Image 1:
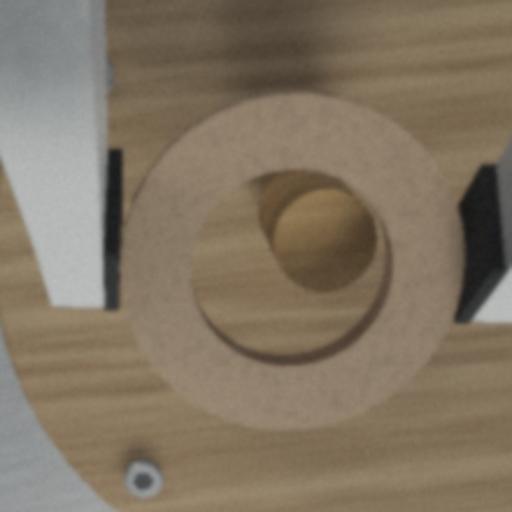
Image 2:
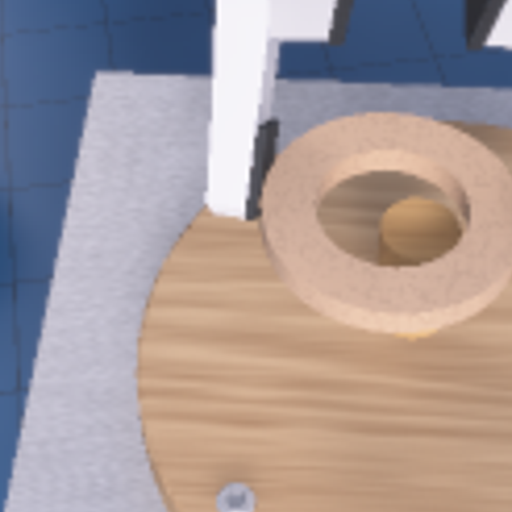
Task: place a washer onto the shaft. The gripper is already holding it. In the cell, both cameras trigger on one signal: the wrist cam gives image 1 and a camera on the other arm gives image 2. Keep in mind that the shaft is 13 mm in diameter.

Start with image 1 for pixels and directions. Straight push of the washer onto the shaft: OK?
Not yet. Shift the washer 5.0 mm right. Then slide it straight on.
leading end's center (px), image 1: (287, 261)
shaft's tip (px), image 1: (325, 241)
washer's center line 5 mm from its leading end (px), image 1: (292, 270)
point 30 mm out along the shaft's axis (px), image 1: (370, 303)
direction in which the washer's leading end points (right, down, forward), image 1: [-0.01, -0.33, 0.94]
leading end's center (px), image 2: (389, 226)
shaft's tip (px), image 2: (420, 228)
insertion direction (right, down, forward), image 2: [-0.01, 0.69, 0.72]
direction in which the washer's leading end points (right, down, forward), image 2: [-0.01, 0.69, 0.72]
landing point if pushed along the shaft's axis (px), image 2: (388, 234)
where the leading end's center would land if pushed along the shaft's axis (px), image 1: (285, 257)
